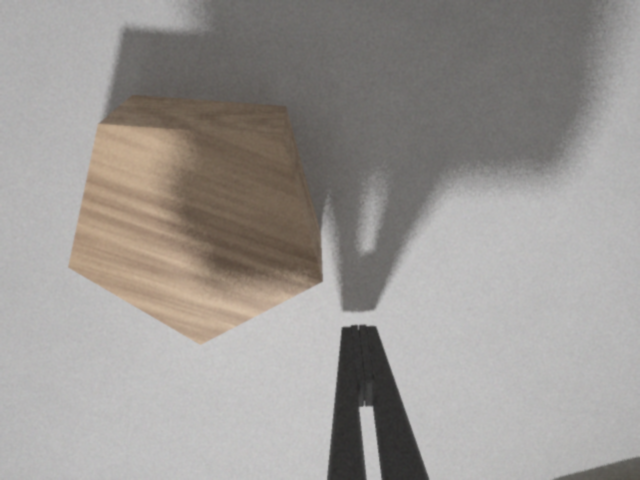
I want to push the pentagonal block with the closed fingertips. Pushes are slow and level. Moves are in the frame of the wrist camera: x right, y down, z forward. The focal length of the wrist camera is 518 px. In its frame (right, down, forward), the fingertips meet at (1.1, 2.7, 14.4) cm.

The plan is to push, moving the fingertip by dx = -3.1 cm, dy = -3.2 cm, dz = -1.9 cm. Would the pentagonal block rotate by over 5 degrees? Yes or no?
Yes

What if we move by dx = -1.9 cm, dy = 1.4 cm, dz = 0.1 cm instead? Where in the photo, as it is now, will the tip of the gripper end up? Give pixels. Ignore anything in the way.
(288, 385)

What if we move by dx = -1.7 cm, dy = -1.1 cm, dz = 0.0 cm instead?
(296, 298)

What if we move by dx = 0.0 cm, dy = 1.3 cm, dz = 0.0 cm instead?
(358, 382)
